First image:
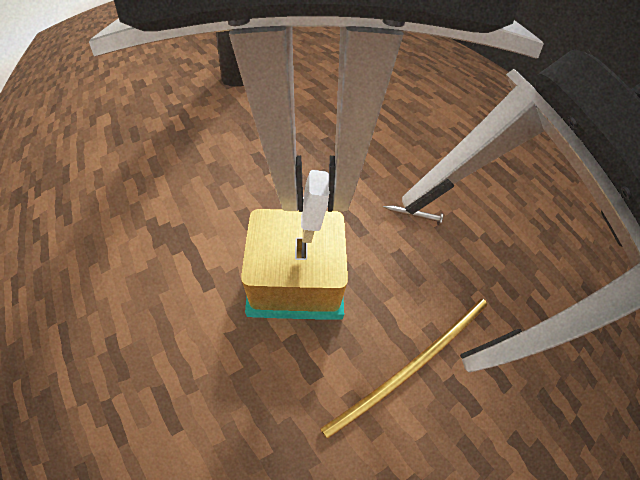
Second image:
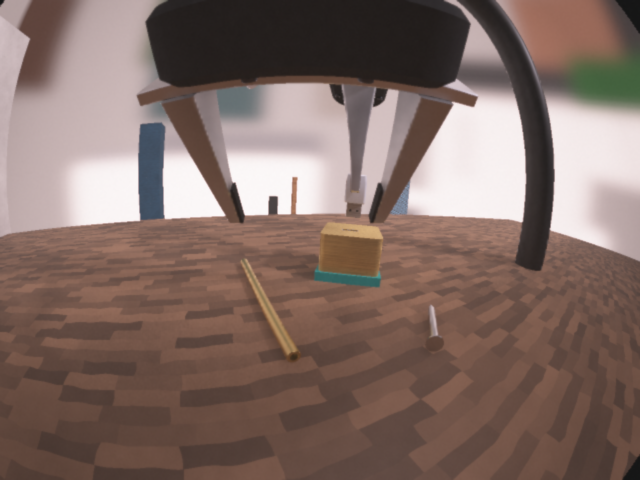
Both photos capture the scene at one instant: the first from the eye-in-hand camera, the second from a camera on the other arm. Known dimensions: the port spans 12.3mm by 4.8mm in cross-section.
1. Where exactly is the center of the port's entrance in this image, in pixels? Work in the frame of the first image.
(301, 248)

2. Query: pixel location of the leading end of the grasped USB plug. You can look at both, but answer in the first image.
(307, 233)

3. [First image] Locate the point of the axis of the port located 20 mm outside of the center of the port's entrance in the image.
(301, 224)

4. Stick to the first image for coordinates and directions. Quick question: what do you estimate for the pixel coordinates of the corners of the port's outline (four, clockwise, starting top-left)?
(297, 238), (306, 238), (305, 258), (296, 258)

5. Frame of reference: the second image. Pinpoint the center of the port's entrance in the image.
(350, 230)

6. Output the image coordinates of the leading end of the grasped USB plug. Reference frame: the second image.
(353, 216)

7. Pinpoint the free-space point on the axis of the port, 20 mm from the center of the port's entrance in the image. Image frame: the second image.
(352, 206)

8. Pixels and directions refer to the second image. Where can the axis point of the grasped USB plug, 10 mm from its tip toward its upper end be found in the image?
(354, 204)

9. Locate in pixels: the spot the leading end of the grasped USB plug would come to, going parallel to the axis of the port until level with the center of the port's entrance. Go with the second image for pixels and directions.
(351, 230)

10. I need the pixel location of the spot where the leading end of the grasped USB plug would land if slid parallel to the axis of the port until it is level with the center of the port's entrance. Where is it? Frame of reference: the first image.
(306, 246)

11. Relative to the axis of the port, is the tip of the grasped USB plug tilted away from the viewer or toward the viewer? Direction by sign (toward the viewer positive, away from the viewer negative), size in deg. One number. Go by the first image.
1.4

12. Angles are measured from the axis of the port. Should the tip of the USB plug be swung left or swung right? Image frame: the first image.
It should be swung right.

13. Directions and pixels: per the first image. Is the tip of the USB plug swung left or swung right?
It's swung left.

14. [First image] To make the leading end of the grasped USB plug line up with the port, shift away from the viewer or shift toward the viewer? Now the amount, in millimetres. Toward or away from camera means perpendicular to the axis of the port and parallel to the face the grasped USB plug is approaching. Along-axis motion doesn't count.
1.4 mm toward

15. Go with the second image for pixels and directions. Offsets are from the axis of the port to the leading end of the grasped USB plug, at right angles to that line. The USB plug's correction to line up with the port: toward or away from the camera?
Away

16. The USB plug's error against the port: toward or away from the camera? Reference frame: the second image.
Toward

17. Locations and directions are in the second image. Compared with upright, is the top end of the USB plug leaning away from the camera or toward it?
toward

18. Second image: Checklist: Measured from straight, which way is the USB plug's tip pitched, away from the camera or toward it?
The tip is pitched 6.8° away from the camera.
